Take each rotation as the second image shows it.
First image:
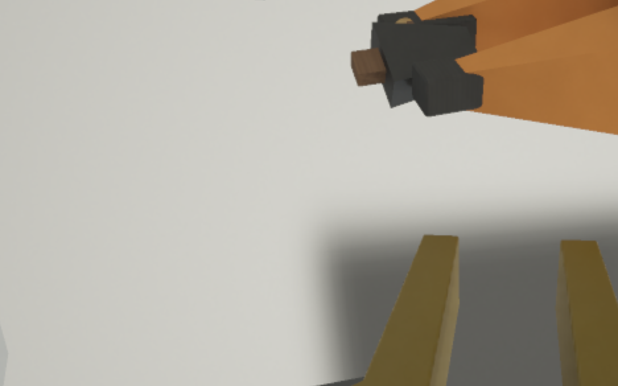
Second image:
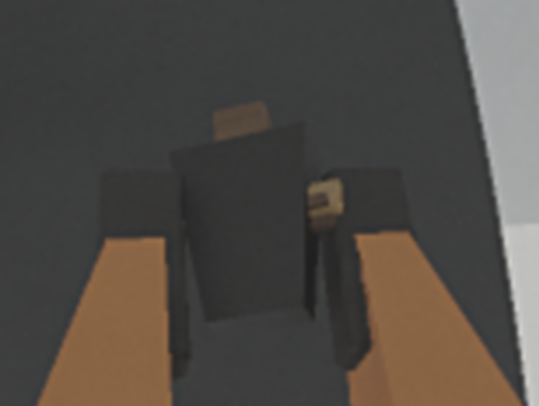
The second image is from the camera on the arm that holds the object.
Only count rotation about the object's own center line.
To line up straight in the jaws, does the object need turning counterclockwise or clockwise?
Clockwise
